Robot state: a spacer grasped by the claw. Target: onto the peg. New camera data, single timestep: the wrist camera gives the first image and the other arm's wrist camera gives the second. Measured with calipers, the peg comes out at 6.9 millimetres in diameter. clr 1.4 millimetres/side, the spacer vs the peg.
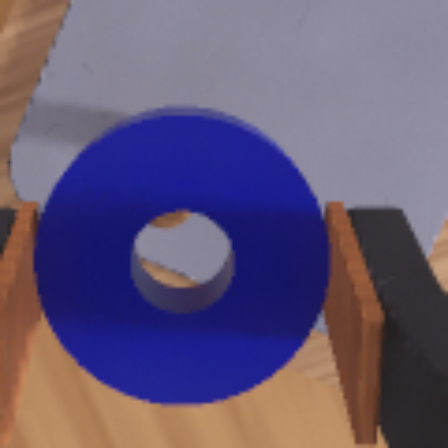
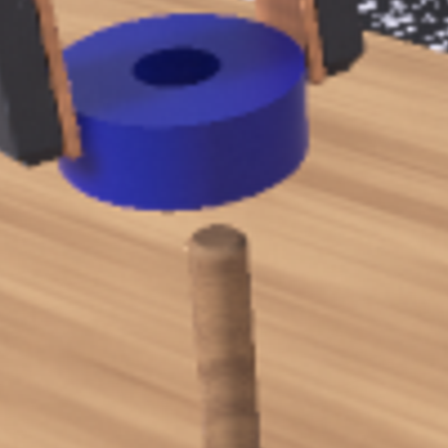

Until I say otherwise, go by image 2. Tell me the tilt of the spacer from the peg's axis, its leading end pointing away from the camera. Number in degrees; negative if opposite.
-0.7

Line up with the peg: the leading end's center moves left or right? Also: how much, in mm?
right, 2.9 mm

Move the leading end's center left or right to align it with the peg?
right

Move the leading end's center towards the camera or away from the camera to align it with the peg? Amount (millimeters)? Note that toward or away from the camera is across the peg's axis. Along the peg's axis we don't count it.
towards, 1.6 mm
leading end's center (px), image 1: x=182, y=241
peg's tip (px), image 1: x=164, y=199
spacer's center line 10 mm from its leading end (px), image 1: x=182, y=262
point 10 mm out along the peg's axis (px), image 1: x=163, y=214
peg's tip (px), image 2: x=216, y=236
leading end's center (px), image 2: x=183, y=150
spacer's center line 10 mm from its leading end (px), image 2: x=176, y=68
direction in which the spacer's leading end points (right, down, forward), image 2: [0.05, 0.84, 0.54]
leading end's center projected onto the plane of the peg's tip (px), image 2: x=190, y=231
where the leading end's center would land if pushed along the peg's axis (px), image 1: x=182, y=223

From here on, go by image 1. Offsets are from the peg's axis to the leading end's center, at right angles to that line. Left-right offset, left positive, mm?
-2.0 mm

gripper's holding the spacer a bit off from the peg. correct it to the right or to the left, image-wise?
to the left

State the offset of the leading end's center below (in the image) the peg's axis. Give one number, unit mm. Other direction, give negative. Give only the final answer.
2.7

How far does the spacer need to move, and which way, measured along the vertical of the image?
2.7 mm toward the top
